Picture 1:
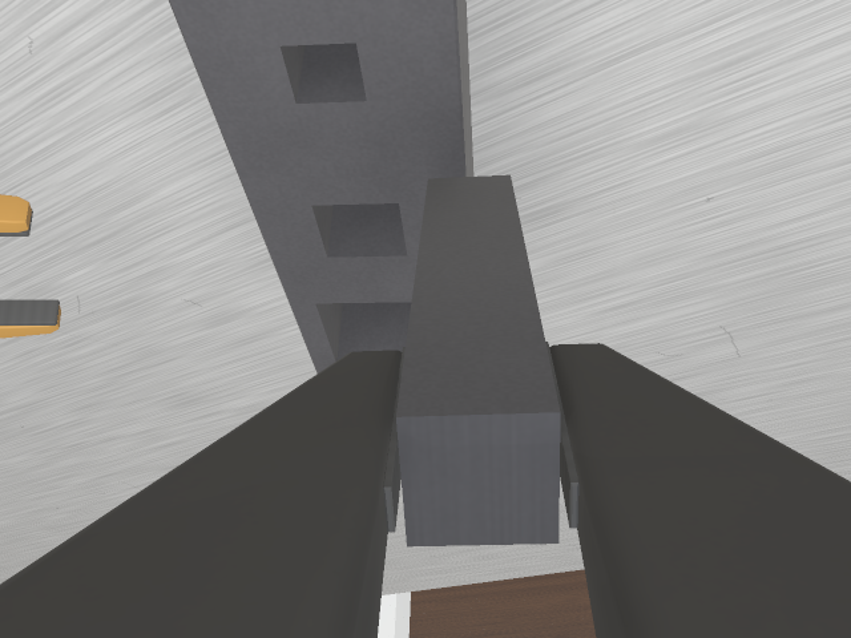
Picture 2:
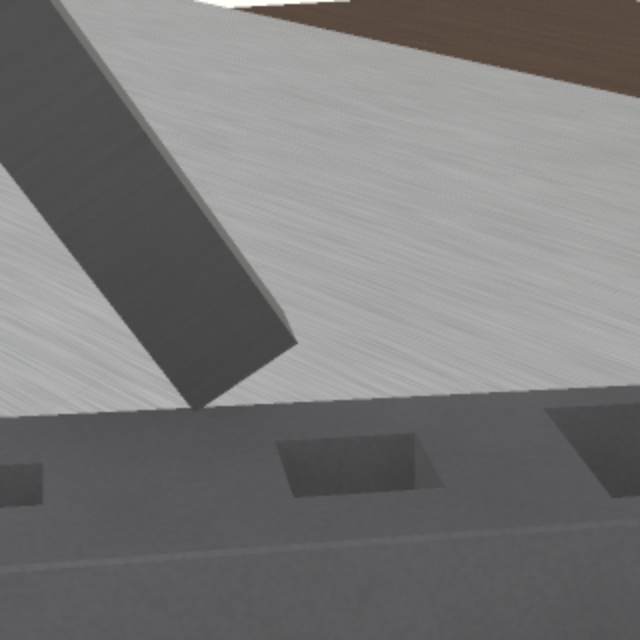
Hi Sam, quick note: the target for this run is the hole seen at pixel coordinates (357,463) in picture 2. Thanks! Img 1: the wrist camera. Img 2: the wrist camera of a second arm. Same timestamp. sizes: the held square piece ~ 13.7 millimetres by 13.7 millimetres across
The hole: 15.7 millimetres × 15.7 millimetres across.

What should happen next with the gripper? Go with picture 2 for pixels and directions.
Swing the held square piece's back end 33° right and 3° to the far side, pivoting on its leading end. Move the held square piece 13 mm right and 19 mm to the near side. Then slide it straight in.
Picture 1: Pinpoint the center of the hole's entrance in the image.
(361, 231)
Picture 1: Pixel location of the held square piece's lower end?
(470, 216)
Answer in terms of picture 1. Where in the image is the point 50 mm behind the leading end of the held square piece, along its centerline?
(475, 348)
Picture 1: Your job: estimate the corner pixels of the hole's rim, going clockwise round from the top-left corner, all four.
(311, 205), (398, 203), (407, 255), (327, 257)
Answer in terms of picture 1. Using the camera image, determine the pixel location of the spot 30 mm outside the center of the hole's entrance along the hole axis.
(348, 374)
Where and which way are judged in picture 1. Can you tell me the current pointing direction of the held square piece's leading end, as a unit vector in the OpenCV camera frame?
[0.04, -0.42, 0.91]
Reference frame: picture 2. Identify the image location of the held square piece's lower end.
(240, 359)
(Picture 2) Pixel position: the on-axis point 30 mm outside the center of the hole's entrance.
(358, 184)
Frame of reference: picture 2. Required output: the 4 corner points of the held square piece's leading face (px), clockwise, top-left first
(186, 375), (283, 310), (297, 343), (194, 412)
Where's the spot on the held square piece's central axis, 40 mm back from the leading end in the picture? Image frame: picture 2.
(15, 59)
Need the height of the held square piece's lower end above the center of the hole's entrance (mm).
5 mm
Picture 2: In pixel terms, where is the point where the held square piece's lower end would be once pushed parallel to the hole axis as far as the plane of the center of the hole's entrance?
(241, 401)
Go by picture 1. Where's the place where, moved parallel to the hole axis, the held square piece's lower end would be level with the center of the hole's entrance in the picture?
(470, 193)
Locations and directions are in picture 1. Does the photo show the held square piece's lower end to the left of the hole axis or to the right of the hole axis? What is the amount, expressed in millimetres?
right, 19 mm
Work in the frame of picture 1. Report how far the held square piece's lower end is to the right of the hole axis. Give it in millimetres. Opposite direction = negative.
19
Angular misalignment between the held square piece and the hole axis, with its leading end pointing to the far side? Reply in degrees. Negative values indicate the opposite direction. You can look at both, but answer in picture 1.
33
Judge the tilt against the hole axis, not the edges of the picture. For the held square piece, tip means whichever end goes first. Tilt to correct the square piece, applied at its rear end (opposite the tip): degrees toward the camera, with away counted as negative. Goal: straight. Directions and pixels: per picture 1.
-33°
